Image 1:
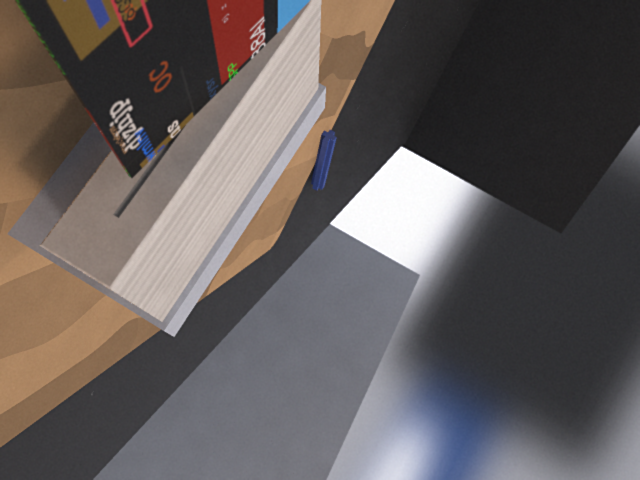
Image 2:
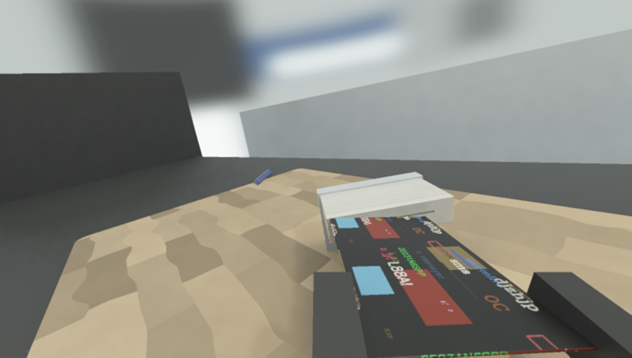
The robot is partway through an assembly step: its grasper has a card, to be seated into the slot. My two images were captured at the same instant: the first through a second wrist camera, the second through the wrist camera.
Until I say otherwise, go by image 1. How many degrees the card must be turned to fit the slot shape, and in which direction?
9° counterclockwise

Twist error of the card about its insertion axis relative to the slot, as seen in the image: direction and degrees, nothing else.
clockwise 9°

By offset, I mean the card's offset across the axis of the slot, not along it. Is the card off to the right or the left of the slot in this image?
The right

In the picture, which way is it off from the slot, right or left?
right

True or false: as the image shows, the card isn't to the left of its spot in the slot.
True

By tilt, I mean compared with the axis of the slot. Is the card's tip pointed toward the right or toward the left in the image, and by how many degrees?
Toward the left, 2°

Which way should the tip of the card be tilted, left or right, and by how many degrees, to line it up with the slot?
Right, 2 degrees

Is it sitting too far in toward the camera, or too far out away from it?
Too far out away from it

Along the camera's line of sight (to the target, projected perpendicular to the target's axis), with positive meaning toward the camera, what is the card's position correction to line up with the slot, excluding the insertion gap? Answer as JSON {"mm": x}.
{"mm": 2.0}

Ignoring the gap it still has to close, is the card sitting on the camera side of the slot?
No
